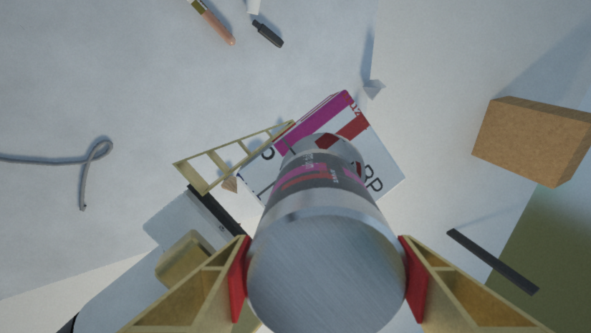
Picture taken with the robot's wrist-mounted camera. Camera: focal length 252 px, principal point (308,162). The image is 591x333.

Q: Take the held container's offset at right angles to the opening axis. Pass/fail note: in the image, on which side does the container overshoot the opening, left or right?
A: Left
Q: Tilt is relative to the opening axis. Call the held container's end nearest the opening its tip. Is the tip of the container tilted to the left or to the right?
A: The tip is tilted to the right.
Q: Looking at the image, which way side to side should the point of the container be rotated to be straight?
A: Left
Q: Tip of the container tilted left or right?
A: Right
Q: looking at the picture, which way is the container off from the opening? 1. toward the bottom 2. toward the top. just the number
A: 1
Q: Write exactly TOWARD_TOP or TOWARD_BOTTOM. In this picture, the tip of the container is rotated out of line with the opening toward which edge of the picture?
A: TOWARD_TOP
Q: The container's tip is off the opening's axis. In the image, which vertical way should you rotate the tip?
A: Down
